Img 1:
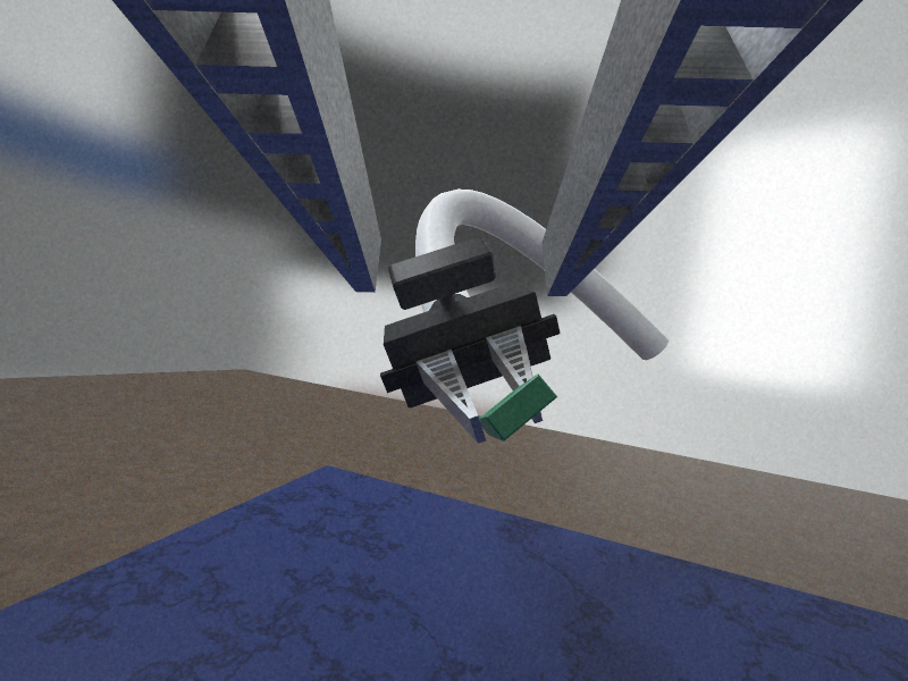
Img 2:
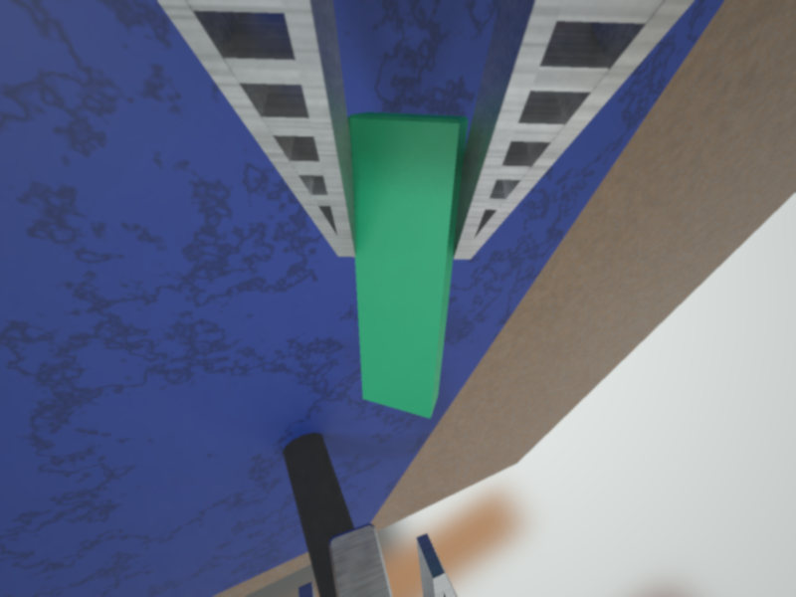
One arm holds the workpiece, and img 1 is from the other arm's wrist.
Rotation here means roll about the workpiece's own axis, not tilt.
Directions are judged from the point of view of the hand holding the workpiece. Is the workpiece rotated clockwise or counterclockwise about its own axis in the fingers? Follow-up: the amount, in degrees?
clockwise, 19.4 degrees
